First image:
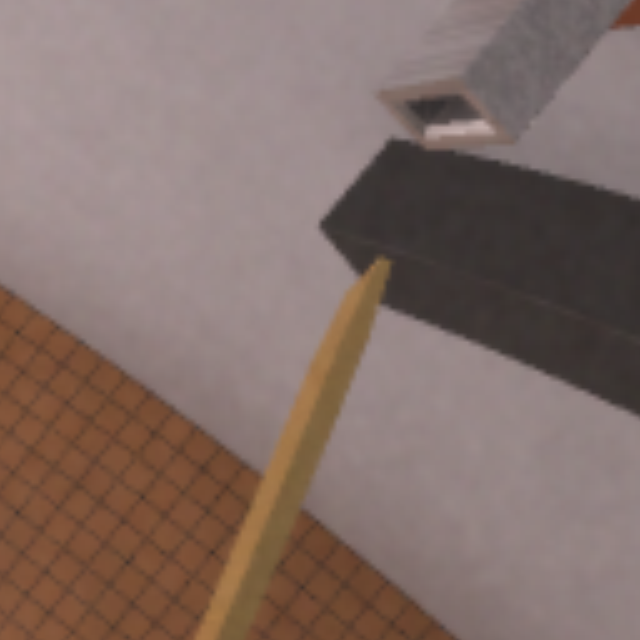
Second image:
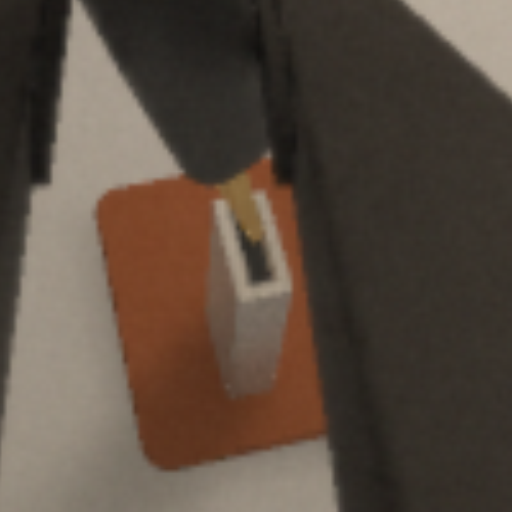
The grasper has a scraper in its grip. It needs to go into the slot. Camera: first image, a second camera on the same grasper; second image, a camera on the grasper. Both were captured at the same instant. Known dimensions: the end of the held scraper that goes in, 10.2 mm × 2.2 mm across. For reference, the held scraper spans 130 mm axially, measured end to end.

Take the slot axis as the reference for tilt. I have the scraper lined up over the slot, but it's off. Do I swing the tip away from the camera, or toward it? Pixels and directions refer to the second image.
Toward the camera.

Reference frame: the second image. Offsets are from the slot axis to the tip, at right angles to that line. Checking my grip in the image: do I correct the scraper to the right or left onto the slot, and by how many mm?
Right, 2.6 mm

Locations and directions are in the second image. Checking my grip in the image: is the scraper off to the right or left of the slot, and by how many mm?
Left, 2.6 mm

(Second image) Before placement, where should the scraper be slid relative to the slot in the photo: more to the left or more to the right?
It should be slid more to the right.

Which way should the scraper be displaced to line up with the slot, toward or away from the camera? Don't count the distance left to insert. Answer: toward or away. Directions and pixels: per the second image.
away

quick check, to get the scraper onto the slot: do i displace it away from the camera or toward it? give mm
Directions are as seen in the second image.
away from the camera, 3.6 mm

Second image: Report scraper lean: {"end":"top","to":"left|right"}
{"end":"top","to":"left"}

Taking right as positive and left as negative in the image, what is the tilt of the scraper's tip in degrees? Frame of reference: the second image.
4°

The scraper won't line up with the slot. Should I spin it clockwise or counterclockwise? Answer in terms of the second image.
Spin it 19° clockwise.
